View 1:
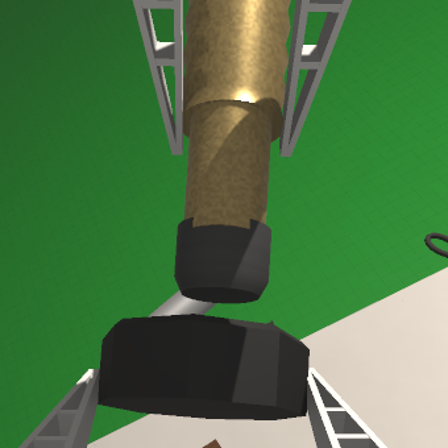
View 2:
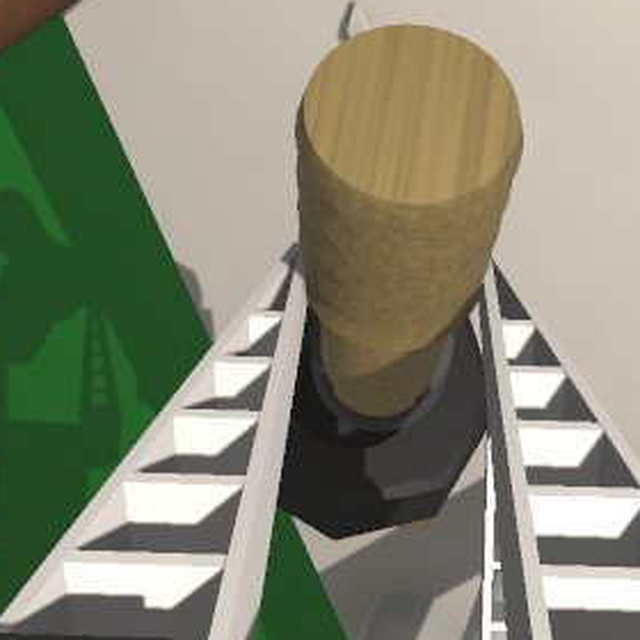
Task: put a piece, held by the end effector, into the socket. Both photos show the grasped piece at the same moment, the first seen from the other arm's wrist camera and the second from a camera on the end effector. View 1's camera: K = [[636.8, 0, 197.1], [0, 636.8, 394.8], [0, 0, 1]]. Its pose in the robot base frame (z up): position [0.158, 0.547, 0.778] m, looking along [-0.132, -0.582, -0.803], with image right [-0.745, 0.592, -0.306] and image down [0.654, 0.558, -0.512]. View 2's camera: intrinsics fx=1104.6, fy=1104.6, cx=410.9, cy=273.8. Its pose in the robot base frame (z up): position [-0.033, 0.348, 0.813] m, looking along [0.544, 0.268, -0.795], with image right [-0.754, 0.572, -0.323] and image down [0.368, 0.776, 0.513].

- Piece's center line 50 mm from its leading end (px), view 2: x=392, y=269
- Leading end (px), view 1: x=220, y=295
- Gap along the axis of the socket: 12 mm
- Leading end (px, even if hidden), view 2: x=378, y=375
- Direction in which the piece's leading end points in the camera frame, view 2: [-0.07, 0.45, 0.89]
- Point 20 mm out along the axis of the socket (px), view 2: x=355, y=349
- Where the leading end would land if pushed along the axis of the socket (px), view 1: x=217, y=334
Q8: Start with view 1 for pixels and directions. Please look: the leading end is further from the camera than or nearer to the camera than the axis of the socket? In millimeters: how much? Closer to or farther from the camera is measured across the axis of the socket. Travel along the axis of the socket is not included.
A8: Nearer, 2 mm
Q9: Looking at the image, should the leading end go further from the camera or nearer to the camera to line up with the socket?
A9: Further
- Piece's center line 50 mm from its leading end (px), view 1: x=230, y=131
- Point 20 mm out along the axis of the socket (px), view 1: x=204, y=269
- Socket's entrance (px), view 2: x=352, y=389
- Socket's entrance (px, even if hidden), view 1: x=200, y=334
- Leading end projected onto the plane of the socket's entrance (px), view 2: x=375, y=398
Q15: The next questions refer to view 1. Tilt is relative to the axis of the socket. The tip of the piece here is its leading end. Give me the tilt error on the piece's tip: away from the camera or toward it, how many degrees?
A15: Away from the camera, 4°
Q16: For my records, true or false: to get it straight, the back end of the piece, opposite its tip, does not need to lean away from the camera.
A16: False
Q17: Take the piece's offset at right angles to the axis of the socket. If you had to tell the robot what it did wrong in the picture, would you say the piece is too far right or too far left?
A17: I'd say it's too far right.
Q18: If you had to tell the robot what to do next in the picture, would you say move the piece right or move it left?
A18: I'd say move it left.
